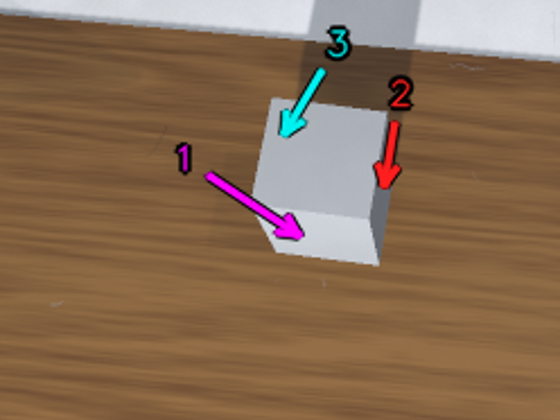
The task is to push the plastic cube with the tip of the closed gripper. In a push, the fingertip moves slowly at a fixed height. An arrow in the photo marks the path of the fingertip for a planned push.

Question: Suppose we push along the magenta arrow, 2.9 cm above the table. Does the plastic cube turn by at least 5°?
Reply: Yes
